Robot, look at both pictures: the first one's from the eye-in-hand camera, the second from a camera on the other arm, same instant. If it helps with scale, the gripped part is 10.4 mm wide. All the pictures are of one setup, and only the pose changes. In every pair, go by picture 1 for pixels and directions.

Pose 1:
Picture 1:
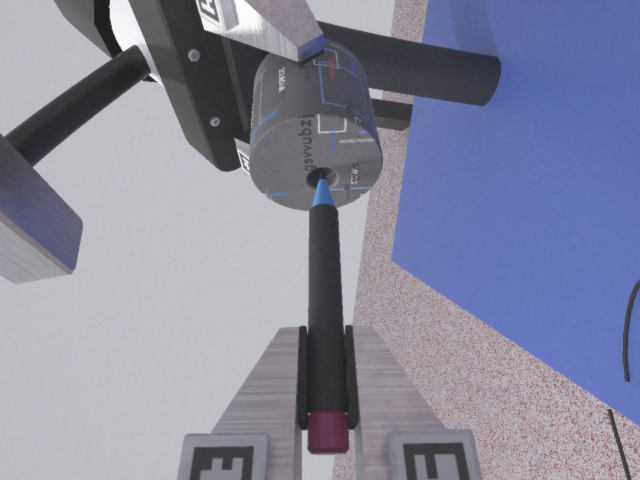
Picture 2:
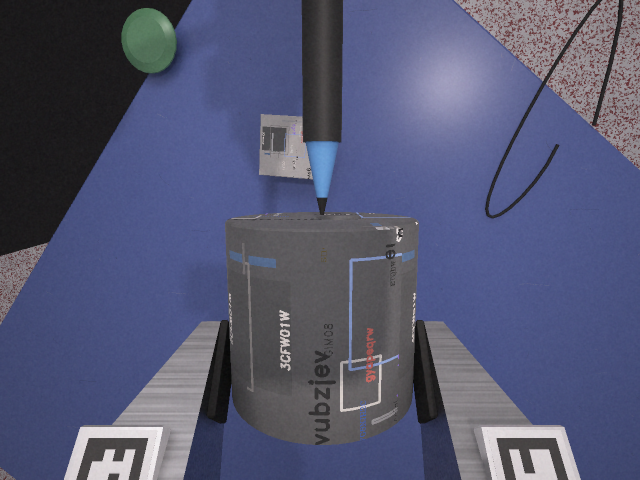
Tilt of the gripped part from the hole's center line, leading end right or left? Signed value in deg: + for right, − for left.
+2.6
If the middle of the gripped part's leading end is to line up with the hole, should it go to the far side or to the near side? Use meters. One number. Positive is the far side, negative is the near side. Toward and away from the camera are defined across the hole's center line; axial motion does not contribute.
+0.0049
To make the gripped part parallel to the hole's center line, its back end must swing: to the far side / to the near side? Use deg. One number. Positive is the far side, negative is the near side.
-0.1
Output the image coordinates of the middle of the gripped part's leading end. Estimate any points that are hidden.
(322, 172)

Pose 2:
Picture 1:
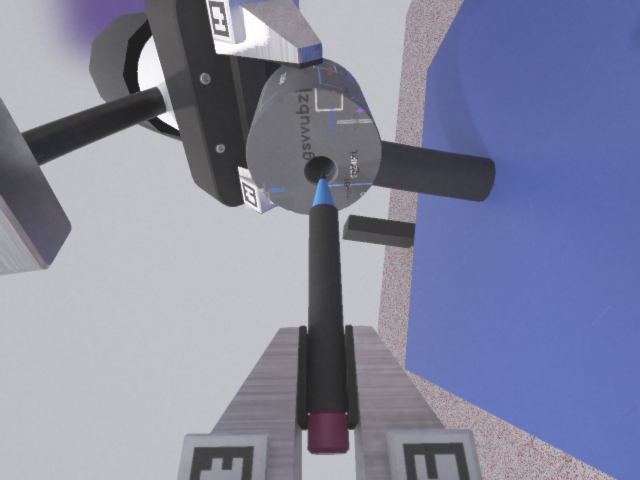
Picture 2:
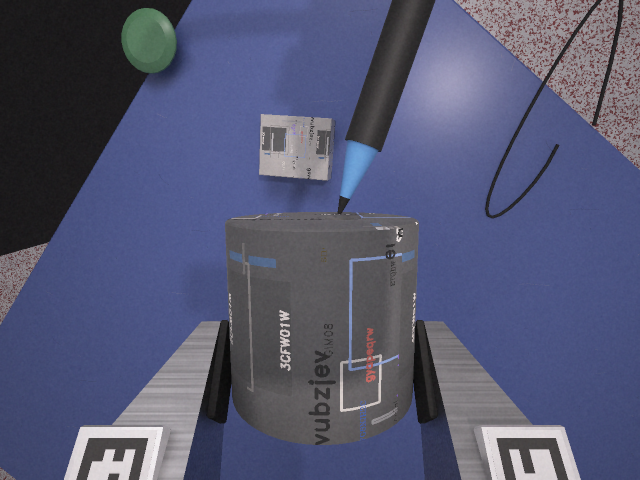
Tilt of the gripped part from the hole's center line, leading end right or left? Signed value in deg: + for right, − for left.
+2.7
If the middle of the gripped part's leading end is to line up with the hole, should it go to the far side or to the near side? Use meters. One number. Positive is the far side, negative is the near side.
+0.0001
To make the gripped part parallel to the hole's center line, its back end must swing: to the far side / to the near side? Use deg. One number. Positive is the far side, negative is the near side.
-18.8
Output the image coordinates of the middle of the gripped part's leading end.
(322, 172)

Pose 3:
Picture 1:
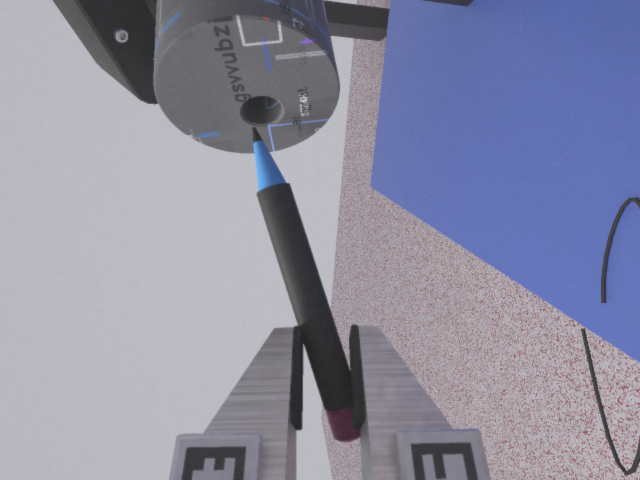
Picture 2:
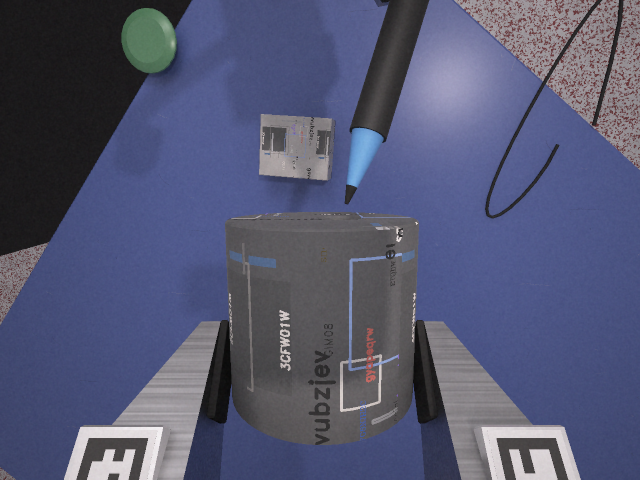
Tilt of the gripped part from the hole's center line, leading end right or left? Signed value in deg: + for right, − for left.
-12.2
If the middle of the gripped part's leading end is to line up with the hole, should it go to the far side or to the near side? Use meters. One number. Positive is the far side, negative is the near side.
-0.0019
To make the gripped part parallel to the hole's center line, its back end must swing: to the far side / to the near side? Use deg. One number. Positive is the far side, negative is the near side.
-16.6
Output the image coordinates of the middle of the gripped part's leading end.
(253, 127)
